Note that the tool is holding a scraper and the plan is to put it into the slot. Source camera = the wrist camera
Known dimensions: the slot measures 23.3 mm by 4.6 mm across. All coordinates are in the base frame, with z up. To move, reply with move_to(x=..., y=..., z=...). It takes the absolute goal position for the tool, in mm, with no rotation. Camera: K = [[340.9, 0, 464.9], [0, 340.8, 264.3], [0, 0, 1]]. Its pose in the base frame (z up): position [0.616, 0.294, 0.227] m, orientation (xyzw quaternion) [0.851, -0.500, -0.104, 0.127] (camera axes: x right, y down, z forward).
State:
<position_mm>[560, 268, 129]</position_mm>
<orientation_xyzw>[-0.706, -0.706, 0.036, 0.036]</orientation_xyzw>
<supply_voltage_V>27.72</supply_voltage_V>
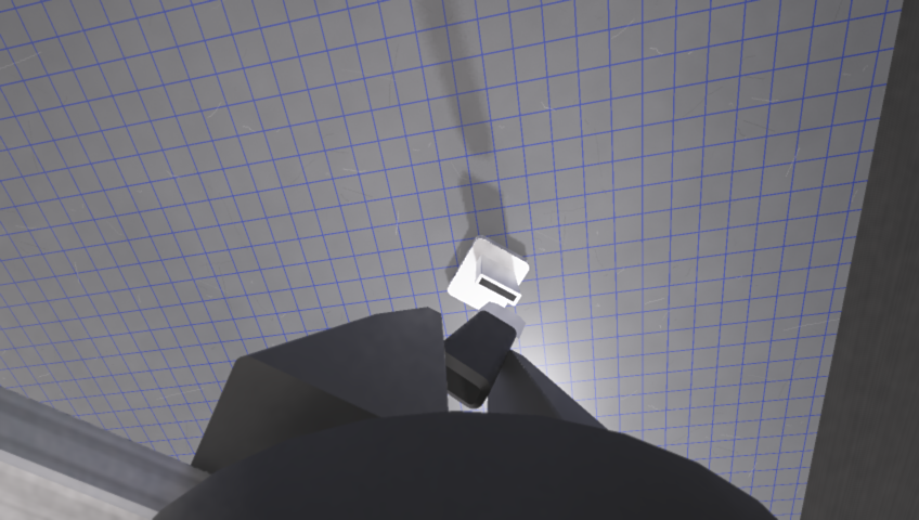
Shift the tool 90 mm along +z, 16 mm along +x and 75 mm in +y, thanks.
move_to(x=576, y=343, z=219)
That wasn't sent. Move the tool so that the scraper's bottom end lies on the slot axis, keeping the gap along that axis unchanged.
move_to(x=561, y=274, z=129)
